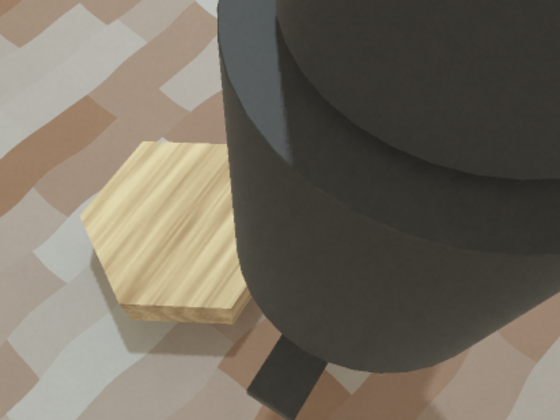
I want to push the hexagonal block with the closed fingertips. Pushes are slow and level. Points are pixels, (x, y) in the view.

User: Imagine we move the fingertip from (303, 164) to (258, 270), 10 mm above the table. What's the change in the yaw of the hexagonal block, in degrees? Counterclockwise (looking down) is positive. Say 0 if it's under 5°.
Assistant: -31
